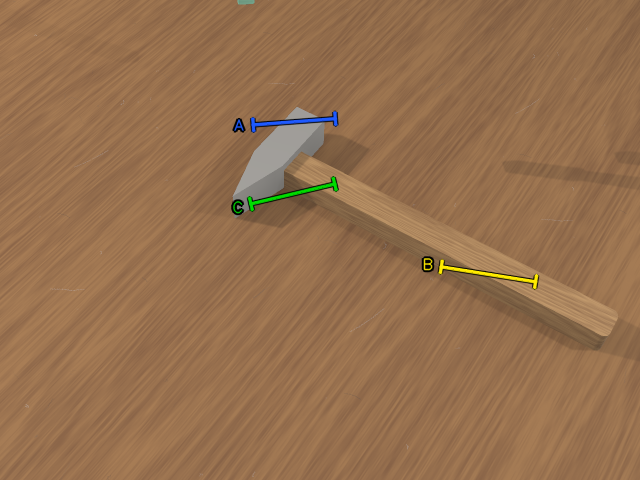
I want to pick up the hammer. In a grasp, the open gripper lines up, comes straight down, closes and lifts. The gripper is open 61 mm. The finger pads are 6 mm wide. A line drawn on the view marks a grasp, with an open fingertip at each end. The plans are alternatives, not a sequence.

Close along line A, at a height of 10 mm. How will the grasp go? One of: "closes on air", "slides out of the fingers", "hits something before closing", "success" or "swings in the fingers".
slides out of the fingers

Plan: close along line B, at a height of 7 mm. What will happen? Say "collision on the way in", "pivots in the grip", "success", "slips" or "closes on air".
collision on the way in
